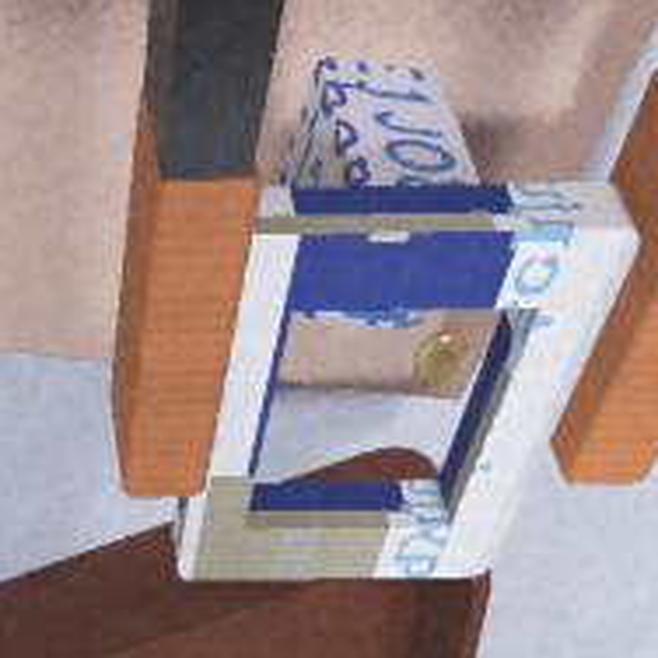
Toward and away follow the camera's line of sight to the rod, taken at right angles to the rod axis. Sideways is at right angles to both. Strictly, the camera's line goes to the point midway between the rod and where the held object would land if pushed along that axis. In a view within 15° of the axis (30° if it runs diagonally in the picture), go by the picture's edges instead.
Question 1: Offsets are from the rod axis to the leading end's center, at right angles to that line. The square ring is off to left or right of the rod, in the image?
Left
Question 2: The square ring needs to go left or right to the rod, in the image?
Right
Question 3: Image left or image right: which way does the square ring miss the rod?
Image left
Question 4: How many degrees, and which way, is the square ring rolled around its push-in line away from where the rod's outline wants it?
7.6° counterclockwise.
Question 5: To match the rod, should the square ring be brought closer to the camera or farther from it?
Closer
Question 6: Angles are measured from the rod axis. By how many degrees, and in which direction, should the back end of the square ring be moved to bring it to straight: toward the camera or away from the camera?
1.6°, away from the camera
